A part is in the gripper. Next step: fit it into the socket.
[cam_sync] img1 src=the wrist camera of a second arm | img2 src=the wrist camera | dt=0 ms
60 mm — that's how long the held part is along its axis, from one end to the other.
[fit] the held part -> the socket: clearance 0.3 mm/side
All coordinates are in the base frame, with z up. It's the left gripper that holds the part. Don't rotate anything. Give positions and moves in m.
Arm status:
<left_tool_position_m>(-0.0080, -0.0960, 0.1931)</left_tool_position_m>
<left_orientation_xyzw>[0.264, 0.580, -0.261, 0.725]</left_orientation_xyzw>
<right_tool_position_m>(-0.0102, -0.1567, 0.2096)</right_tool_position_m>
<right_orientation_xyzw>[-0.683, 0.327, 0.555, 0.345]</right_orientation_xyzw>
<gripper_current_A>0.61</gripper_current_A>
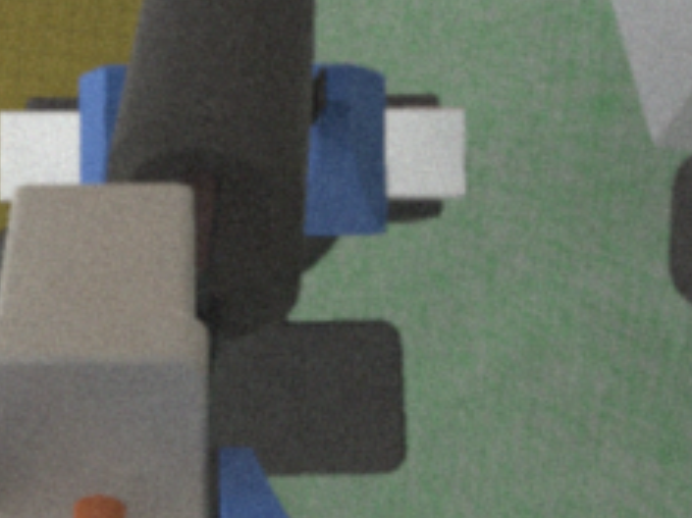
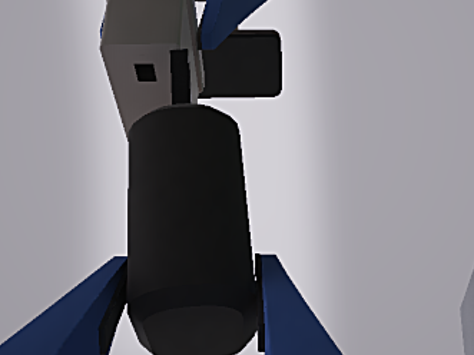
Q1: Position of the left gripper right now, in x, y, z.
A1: (-0.0080, -0.0960, 0.1931)
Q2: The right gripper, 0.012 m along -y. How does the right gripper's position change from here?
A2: (0.0000, -0.0120, 0.0000)
